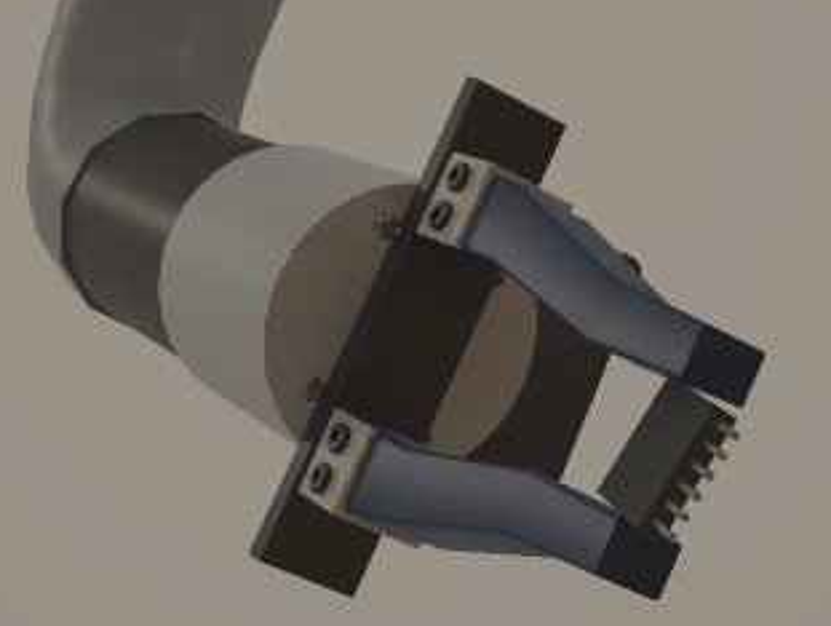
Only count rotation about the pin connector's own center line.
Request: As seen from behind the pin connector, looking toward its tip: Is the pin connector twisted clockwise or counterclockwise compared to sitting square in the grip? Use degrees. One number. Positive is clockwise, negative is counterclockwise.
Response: -7
